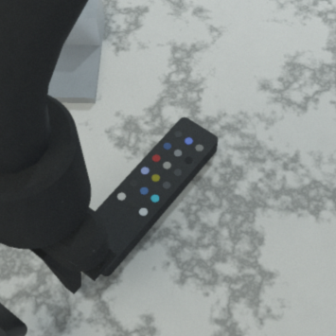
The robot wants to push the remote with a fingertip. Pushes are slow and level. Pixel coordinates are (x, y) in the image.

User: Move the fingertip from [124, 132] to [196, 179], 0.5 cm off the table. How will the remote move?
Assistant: It slides, and turns clockwise by about 30° (seen from above).
